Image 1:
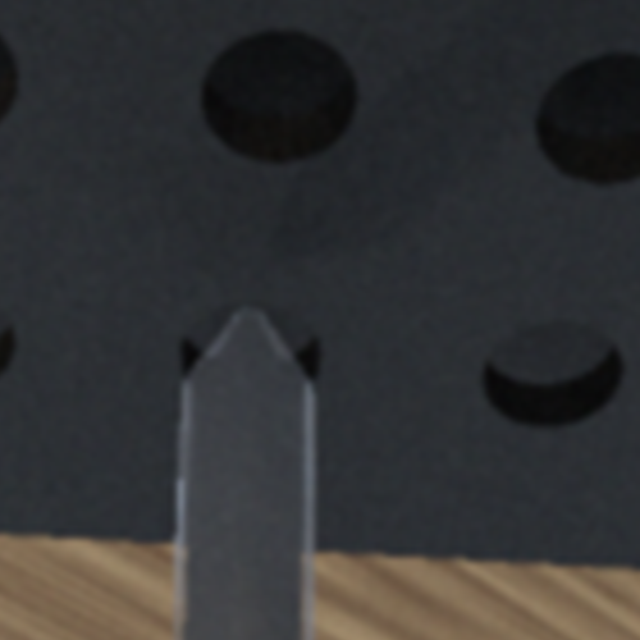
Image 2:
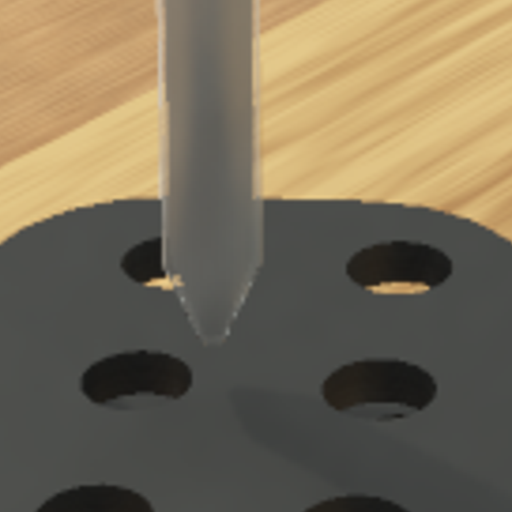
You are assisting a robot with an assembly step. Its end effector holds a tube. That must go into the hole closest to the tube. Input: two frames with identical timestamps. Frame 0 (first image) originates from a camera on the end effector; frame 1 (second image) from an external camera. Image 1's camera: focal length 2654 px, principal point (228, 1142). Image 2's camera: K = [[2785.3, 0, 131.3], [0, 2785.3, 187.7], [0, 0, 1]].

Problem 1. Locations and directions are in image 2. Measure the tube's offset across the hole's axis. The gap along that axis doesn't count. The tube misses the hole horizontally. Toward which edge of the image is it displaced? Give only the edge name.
right
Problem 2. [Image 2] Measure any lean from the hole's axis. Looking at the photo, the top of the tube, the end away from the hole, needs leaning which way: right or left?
left
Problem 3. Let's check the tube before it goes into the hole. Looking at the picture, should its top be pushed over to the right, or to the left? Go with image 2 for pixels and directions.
Left
